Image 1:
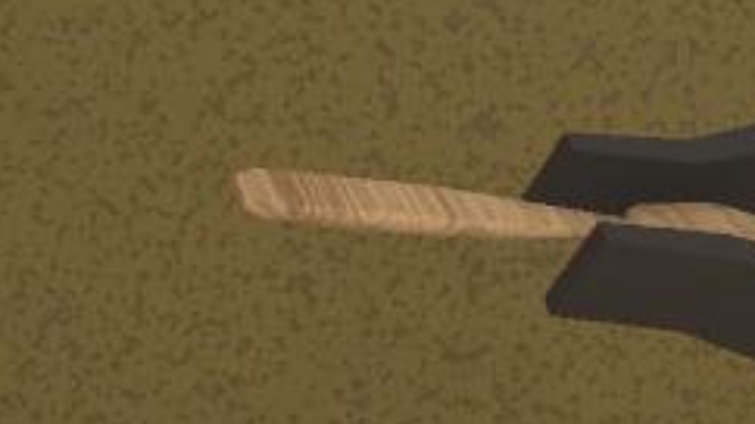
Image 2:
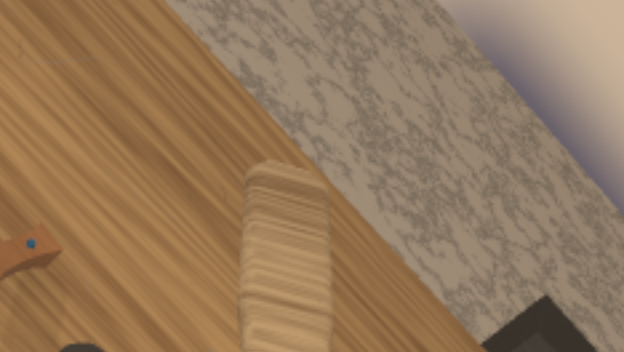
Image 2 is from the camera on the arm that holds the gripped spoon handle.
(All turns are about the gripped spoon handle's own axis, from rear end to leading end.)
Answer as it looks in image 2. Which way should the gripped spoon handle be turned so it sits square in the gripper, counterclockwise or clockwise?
Counterclockwise
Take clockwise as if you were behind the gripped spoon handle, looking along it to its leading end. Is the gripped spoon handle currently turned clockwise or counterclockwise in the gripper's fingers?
Clockwise
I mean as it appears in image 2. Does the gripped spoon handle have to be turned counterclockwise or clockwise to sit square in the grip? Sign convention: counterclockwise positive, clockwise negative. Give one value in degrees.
+18
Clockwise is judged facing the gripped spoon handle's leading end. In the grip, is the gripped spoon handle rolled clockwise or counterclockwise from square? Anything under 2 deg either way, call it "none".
Counterclockwise
